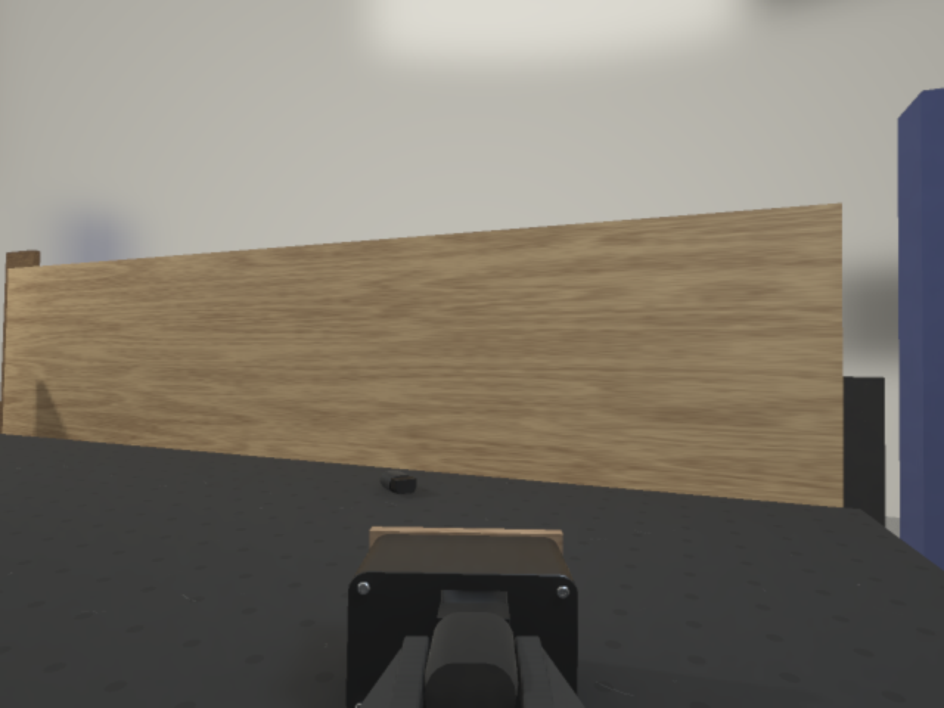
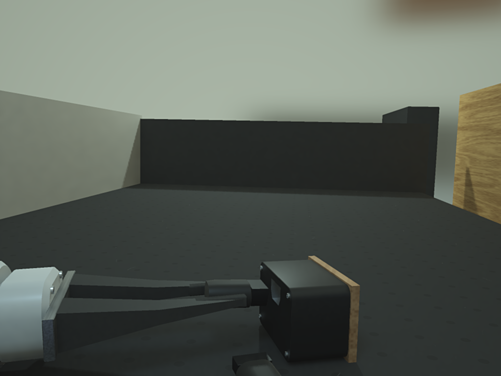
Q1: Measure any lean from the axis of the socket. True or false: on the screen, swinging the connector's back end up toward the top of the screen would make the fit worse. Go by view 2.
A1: True

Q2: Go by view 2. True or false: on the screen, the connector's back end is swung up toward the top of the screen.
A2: True

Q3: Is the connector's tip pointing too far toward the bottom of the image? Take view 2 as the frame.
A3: Yes
